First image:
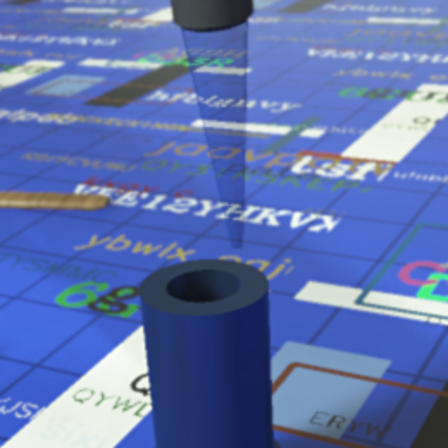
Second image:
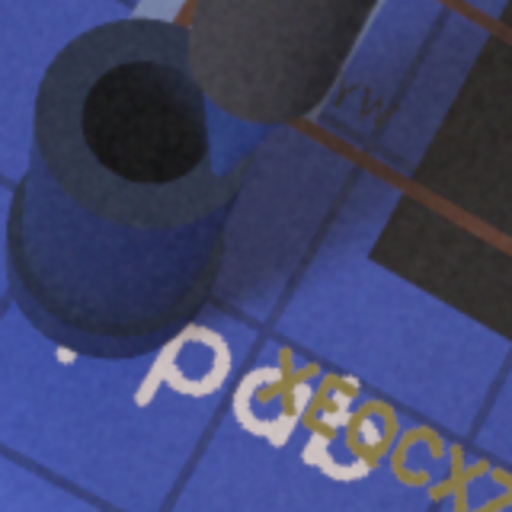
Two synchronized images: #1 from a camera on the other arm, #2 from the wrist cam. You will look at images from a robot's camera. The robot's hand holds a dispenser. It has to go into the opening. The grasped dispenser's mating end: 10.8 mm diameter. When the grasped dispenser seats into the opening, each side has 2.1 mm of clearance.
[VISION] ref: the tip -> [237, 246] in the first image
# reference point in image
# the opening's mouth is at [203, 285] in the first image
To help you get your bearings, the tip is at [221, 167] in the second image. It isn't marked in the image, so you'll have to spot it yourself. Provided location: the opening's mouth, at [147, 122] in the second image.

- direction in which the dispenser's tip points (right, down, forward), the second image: [-0.19, 0.11, 0.97]
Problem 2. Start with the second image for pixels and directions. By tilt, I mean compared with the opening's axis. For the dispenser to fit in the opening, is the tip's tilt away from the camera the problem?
Yes
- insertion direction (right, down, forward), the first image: [0.06, 0.87, 0.49]
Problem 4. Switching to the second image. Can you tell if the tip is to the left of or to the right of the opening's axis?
right
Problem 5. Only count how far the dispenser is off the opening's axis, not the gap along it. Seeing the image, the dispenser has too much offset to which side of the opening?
The right
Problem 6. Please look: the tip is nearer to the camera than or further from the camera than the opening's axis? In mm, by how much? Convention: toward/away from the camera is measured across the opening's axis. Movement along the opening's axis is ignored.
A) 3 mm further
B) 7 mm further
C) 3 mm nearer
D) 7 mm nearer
D
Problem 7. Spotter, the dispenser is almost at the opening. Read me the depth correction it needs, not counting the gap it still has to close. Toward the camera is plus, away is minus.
-7 mm
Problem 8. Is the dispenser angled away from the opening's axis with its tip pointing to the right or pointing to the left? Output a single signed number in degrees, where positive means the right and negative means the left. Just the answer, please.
1
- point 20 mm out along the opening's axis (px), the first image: [197, 189]
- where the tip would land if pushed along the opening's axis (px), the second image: [206, 202]
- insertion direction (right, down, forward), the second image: [-0.24, 0.22, 0.95]
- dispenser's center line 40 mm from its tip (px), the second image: [262, 56]
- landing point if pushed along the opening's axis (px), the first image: [240, 304]
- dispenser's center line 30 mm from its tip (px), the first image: [220, 88]
